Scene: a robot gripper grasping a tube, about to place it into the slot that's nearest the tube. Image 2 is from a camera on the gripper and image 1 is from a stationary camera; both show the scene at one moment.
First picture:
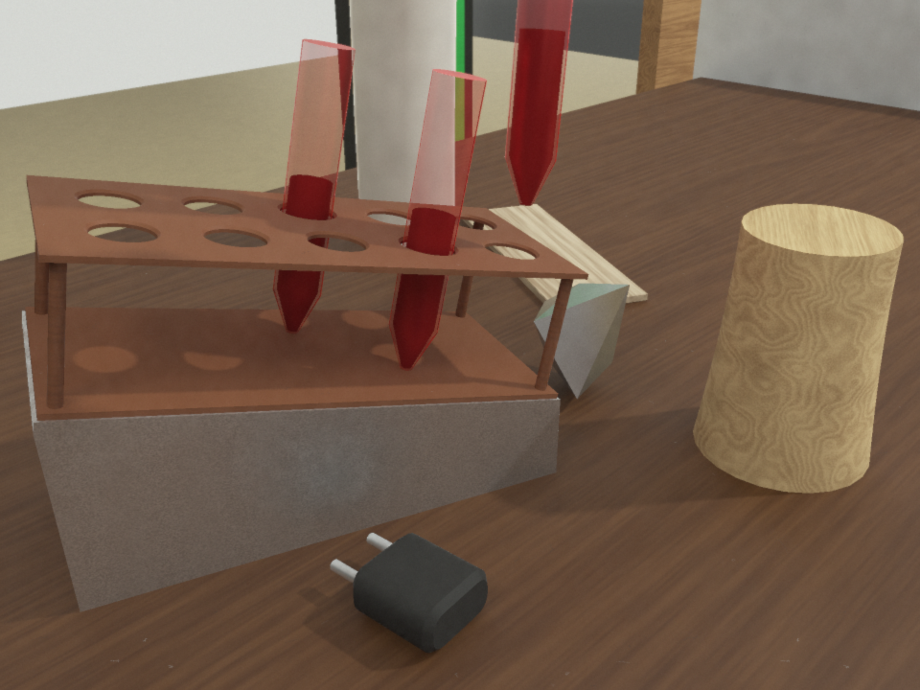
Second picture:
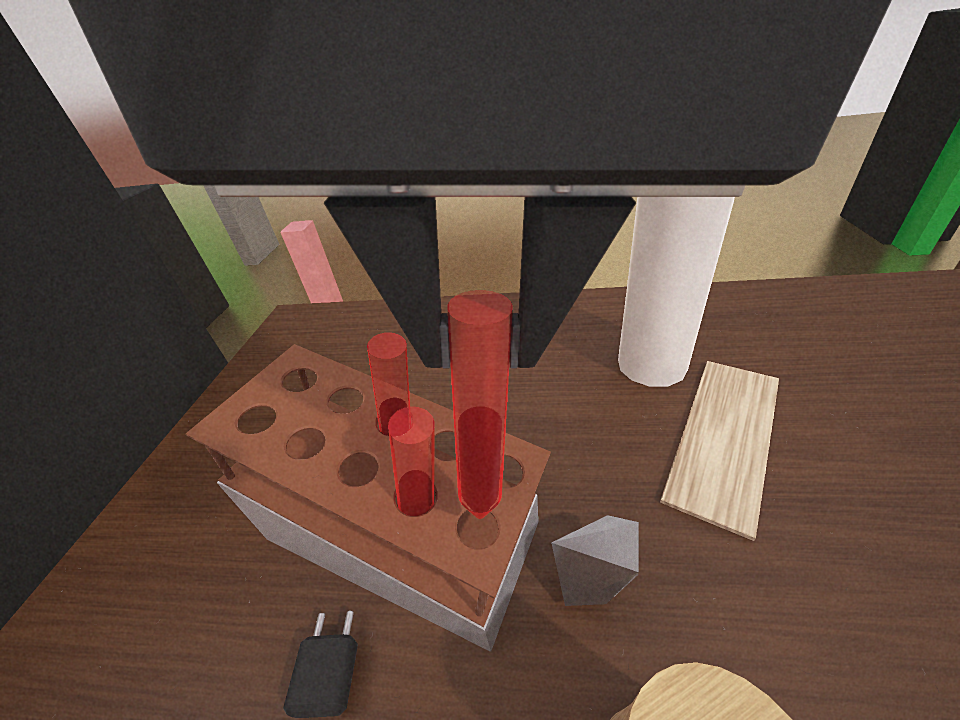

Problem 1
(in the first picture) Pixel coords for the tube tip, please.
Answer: (526, 204)
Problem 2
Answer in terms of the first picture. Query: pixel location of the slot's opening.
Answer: (510, 249)
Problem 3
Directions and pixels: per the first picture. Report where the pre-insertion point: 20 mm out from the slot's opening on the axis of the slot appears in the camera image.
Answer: (521, 201)
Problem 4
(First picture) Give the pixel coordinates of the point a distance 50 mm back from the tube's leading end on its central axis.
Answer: (538, 73)
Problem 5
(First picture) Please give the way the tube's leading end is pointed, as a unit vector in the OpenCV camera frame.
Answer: [-0.06, 0.92, 0.38]
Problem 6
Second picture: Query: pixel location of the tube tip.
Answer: (479, 514)
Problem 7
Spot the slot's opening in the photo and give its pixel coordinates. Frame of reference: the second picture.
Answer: (477, 526)
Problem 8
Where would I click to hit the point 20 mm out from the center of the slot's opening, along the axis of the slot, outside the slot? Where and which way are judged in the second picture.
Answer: (480, 508)
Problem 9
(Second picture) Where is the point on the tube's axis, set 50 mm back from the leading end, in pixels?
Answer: (479, 447)
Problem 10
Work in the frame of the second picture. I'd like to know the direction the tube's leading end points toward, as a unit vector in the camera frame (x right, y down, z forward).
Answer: [0.00, 0.78, 0.63]
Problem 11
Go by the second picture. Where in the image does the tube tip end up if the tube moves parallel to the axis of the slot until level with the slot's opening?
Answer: (476, 531)
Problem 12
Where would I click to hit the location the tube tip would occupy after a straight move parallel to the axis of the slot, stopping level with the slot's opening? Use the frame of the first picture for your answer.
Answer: (515, 251)
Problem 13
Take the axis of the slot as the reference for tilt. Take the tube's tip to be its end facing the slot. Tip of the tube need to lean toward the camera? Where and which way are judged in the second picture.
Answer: No
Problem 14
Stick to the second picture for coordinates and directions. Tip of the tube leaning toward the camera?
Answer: Yes
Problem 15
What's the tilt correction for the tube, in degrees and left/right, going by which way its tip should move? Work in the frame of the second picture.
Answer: 5° left
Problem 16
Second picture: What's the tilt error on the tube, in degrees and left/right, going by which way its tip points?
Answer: 5° right
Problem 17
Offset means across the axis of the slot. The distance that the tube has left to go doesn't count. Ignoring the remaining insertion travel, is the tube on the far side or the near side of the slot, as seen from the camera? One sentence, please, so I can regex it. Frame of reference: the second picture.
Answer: It is on the near side.
